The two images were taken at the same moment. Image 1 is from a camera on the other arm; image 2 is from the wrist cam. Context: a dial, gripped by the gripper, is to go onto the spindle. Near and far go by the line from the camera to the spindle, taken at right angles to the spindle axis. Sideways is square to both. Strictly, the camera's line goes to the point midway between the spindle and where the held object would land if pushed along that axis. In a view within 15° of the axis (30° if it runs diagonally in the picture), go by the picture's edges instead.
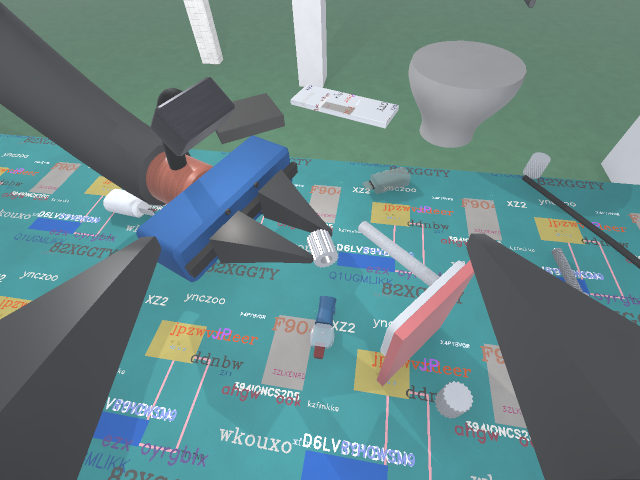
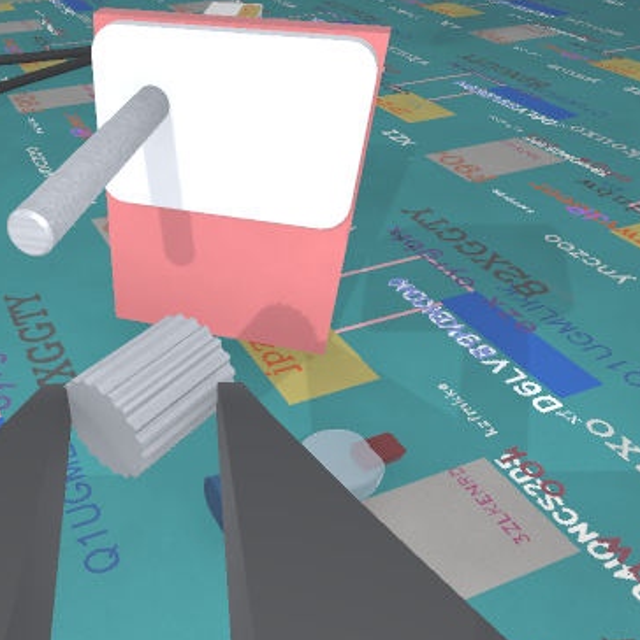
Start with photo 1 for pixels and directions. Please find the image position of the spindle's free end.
(361, 225)

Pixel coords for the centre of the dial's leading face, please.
(326, 259)

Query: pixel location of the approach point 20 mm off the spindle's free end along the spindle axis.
(342, 210)

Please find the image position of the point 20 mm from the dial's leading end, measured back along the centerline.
(318, 239)

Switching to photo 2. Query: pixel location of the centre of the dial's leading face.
(194, 361)

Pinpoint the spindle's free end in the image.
(28, 235)

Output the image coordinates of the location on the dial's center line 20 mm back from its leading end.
(109, 424)

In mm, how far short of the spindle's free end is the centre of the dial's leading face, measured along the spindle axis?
3.9 mm

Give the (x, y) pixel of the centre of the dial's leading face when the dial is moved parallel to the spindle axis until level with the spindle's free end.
(200, 347)

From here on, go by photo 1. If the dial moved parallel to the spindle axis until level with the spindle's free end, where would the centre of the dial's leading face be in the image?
(330, 263)

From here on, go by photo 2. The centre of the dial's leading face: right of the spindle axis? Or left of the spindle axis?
Right

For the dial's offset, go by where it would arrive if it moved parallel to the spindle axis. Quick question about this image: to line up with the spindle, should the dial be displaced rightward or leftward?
It should be displaced leftward.

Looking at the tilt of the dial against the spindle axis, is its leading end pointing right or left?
Right

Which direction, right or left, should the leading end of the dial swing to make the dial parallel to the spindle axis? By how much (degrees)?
Left, 21 degrees

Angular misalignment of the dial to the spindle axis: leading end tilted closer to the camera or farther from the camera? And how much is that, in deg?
Closer, 14 degrees

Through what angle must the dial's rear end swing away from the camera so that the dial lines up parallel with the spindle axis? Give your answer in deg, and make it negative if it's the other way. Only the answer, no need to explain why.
-14
